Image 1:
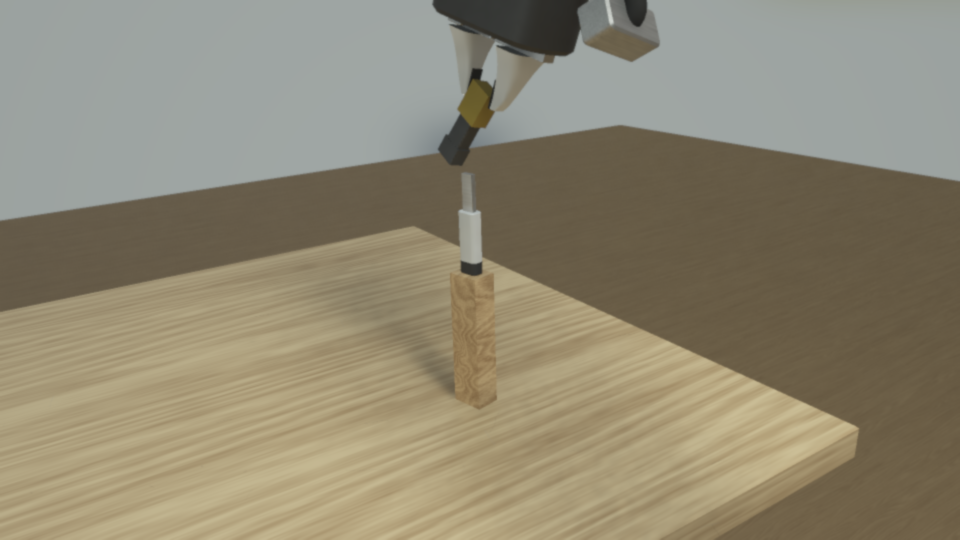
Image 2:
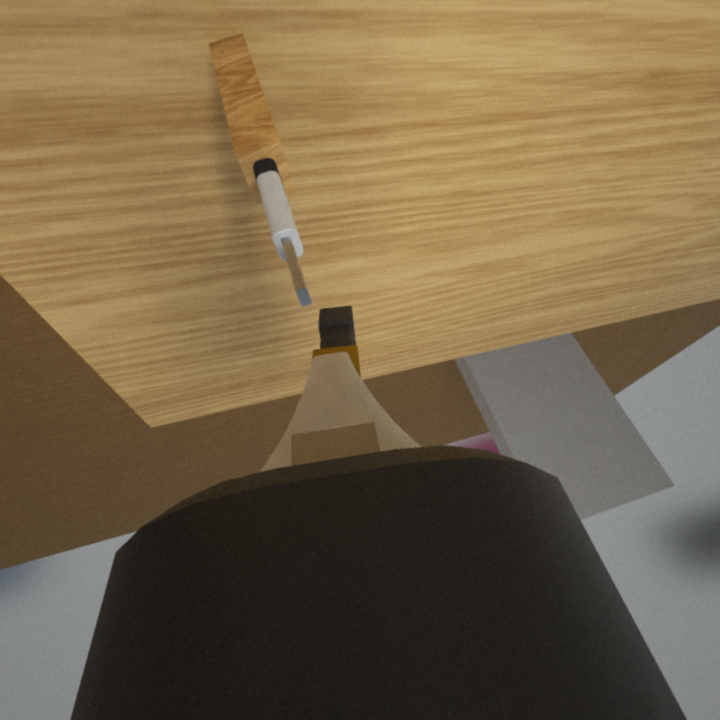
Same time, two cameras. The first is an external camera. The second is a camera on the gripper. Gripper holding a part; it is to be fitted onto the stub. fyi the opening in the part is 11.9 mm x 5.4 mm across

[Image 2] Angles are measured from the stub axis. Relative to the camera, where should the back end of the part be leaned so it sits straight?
Away from the camera
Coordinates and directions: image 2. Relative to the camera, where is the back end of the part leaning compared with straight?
Toward the camera
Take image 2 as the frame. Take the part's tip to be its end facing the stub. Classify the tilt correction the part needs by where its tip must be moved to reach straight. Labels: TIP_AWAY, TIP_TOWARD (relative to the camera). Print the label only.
TIP_TOWARD
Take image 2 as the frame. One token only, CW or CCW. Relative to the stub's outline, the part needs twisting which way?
CCW
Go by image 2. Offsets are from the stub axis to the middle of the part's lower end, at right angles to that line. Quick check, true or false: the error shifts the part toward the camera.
False
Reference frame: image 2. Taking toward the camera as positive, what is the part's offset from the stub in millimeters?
-10 mm
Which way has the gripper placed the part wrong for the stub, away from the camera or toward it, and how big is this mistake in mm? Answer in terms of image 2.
Away from the camera, 10 mm.
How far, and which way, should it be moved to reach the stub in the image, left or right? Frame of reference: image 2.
10 mm left
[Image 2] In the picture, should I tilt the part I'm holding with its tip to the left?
Yes
